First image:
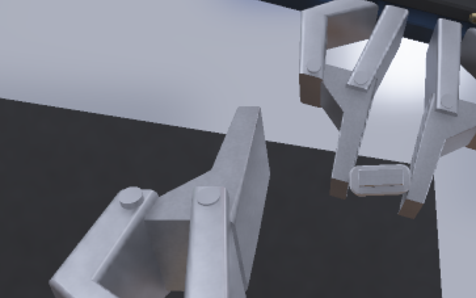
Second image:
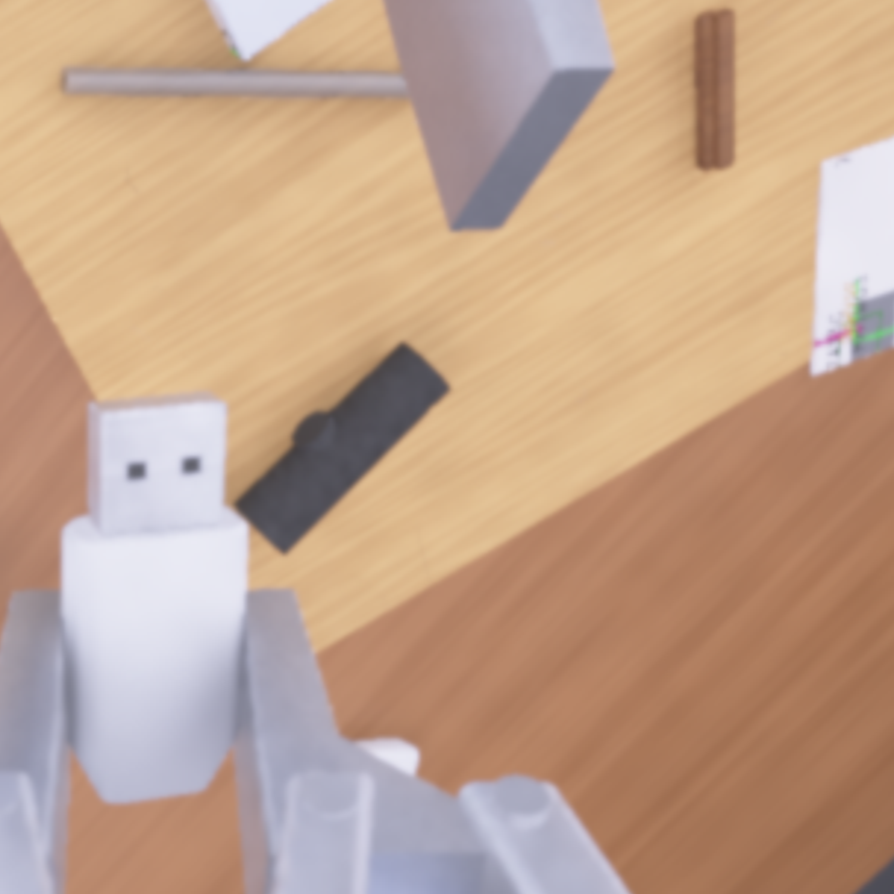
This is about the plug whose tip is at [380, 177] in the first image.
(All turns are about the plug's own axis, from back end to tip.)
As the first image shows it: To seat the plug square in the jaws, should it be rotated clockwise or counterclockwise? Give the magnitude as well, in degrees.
17.6° clockwise
